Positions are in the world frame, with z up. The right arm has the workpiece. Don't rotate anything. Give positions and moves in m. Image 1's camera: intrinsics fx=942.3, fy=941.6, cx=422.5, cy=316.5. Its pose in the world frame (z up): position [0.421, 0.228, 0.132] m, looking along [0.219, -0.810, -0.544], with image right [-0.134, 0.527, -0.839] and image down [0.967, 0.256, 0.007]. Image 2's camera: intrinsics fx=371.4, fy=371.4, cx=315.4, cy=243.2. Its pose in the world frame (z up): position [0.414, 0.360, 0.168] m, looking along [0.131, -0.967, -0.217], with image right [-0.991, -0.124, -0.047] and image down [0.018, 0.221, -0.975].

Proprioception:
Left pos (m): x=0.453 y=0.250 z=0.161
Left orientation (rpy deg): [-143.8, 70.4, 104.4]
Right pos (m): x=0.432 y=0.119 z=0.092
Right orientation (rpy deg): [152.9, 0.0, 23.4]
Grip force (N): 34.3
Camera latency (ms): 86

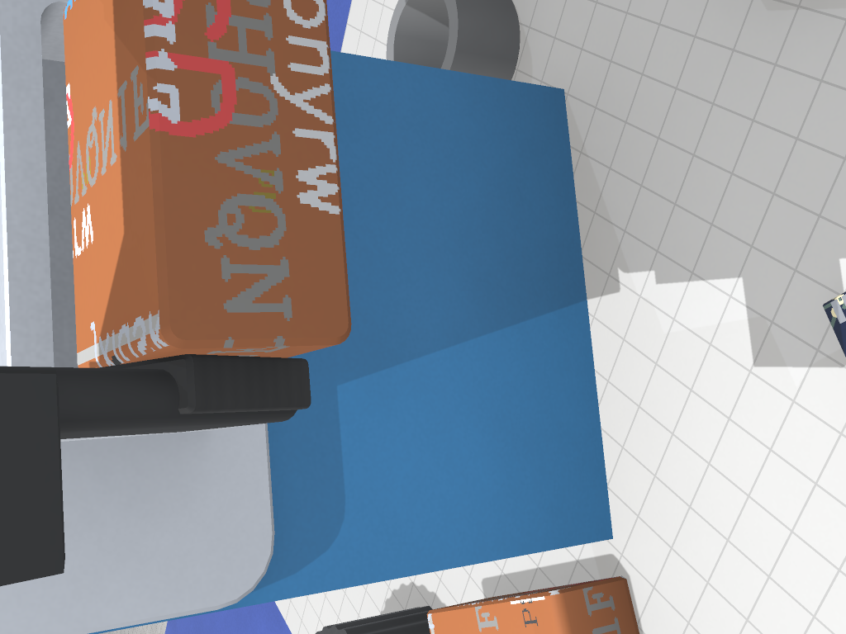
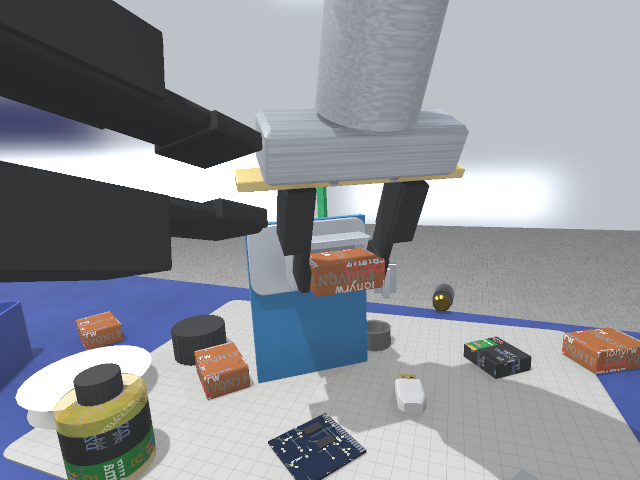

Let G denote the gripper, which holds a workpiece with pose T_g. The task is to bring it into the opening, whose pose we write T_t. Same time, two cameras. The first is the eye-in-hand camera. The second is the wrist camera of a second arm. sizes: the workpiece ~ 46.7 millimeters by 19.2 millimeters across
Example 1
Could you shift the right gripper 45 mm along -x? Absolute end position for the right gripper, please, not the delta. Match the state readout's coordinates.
x=0.387 y=0.119 z=0.092
